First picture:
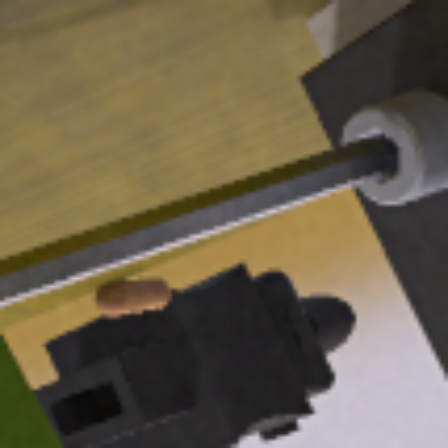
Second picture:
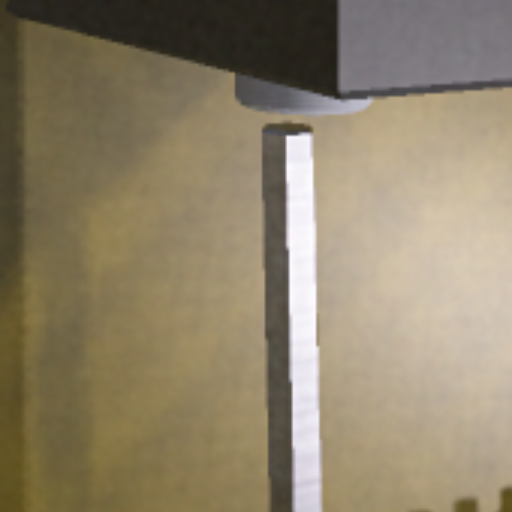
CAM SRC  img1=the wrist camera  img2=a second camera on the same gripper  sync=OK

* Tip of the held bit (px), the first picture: [376, 156]
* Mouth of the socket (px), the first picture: [378, 156]
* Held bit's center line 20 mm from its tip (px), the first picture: [184, 220]
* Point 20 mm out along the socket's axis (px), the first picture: [191, 218]
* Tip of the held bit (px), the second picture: [287, 126]
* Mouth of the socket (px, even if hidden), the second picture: [302, 104]
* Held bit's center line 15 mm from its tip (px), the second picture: [292, 358]
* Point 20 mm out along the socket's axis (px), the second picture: [304, 411]
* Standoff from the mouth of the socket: 1.4 mm
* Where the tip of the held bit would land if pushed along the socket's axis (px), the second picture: [286, 105]
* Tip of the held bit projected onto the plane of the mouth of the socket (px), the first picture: [388, 151]

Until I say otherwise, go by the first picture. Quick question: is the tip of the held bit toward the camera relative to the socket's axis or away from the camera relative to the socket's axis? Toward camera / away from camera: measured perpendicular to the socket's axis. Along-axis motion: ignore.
Toward

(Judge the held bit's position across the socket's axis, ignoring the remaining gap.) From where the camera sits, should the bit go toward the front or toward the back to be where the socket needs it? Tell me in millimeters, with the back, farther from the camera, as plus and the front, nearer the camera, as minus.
+1.3 mm

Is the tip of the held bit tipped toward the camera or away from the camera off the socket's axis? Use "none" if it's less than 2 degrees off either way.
none
